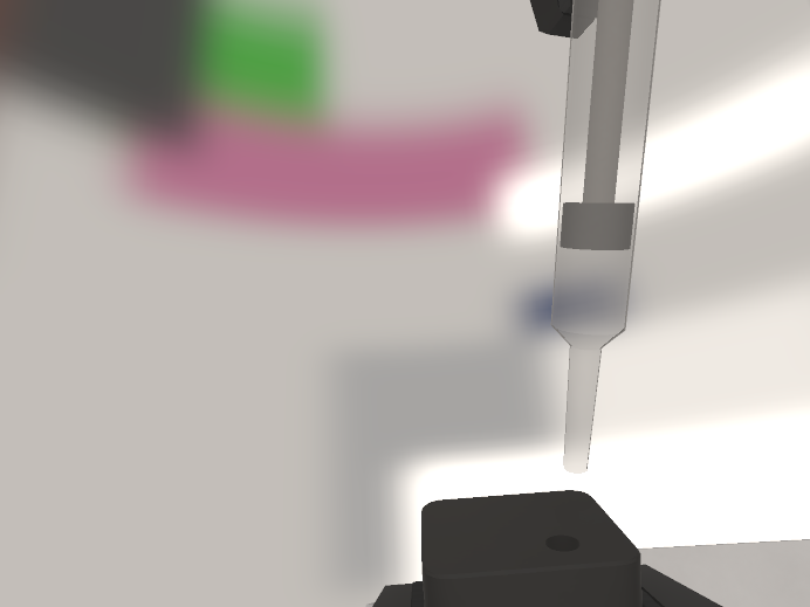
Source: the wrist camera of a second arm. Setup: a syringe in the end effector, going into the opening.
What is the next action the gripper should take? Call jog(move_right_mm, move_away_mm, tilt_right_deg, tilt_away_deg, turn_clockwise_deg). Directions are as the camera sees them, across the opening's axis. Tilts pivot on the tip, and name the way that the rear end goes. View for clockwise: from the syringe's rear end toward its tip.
jog(-2.4, -2.1, -6, 9, 0)
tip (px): (575, 467)
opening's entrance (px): (562, 543)
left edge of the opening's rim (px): (544, 542)
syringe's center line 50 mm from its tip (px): (605, 125)
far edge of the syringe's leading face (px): (575, 462)
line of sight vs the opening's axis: 64 degrees
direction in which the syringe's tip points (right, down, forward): [-0.01, 0.96, 0.26]
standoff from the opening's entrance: 11 mm
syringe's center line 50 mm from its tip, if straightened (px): (561, 141)
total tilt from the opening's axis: 11 degrees
